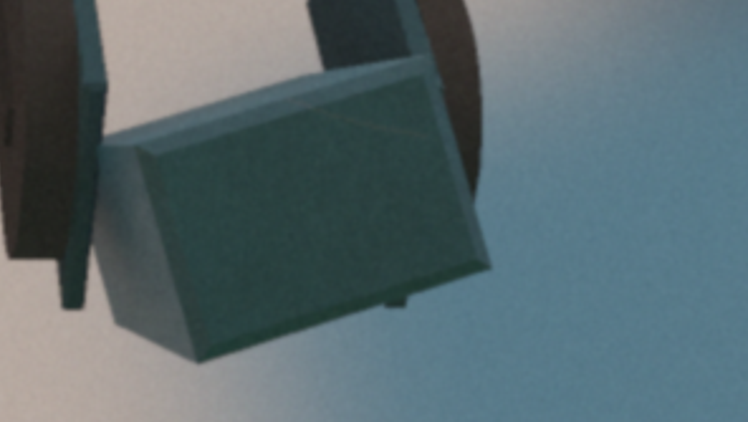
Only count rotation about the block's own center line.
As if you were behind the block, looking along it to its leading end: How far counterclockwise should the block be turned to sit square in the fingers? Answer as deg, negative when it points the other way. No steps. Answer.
+17

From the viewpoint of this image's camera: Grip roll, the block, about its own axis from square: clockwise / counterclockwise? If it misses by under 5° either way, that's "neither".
Counterclockwise

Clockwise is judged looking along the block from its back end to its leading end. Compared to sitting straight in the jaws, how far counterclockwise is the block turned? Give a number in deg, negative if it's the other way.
-17
